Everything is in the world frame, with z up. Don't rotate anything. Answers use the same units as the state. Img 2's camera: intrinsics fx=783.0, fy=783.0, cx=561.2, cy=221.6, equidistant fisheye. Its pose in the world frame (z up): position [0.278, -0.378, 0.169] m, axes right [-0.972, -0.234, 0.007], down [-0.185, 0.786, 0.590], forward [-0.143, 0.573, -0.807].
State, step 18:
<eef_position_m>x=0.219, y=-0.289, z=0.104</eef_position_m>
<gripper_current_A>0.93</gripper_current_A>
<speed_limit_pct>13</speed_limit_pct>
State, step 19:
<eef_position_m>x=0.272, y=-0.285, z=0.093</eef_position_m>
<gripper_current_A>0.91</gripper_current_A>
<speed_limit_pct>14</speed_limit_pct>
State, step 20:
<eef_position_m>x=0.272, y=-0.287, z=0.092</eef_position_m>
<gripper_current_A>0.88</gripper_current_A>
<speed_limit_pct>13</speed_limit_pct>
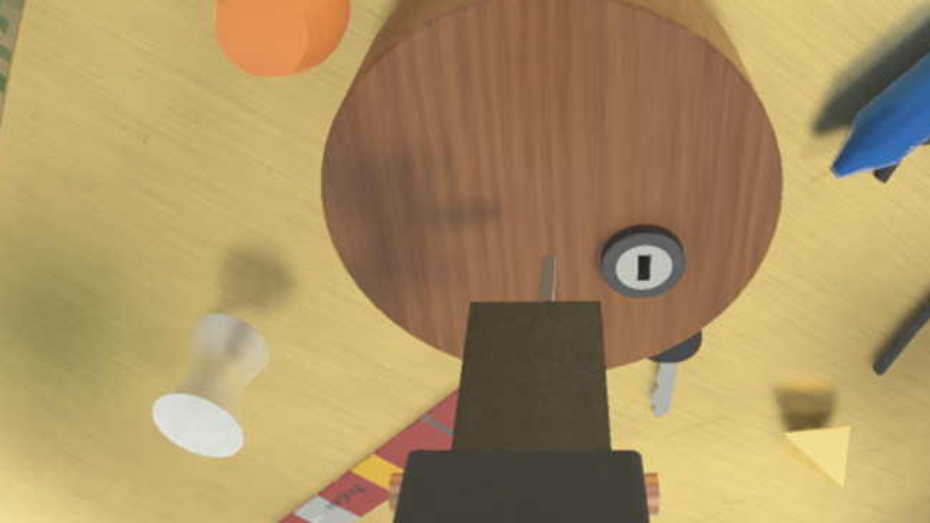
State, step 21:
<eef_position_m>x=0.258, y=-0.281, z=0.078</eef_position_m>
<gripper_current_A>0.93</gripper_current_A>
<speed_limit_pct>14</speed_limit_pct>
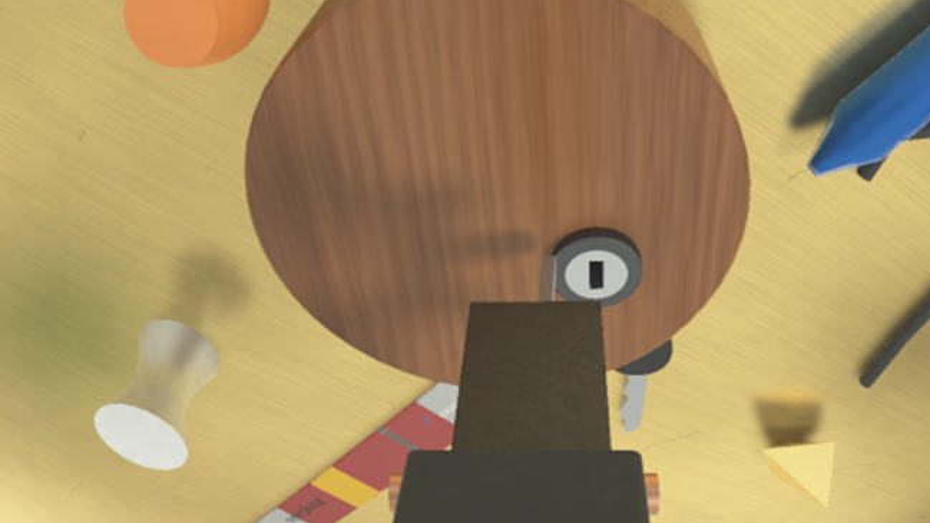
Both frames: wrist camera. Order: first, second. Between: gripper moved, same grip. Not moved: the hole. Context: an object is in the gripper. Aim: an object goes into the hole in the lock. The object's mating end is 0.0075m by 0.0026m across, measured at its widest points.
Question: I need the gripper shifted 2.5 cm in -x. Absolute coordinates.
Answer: x=0.233, y=-0.281, z=0.078
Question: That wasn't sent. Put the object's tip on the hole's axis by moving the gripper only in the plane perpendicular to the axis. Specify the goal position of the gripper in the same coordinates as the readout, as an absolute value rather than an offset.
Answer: x=0.247, y=-0.277, z=0.078
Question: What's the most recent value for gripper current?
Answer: 0.93 A
